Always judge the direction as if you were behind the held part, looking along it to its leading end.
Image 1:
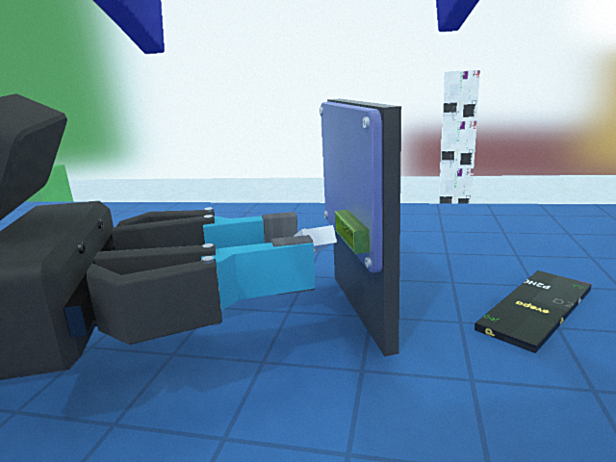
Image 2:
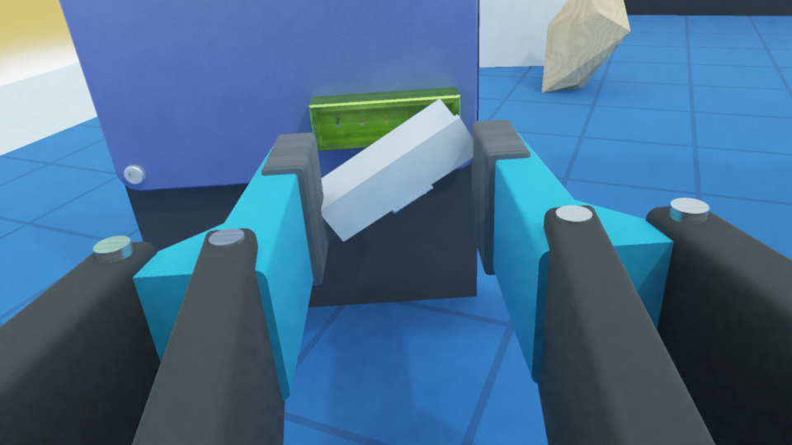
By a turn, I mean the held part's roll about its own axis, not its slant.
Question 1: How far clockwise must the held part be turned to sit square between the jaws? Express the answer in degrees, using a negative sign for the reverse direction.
29
